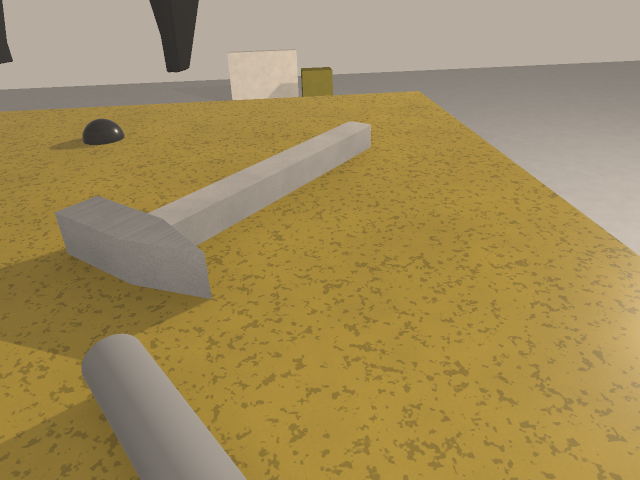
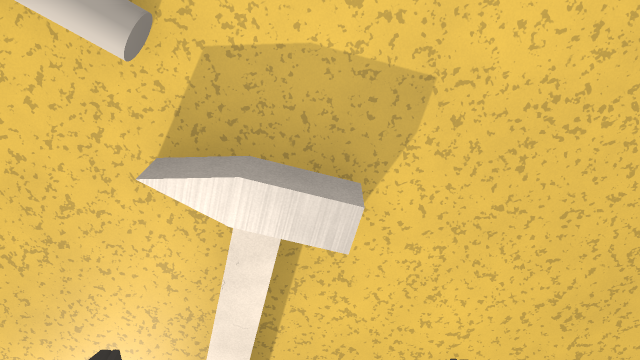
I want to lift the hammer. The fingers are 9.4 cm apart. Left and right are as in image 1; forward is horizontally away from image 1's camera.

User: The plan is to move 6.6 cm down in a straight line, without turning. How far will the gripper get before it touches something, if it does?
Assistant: All the way
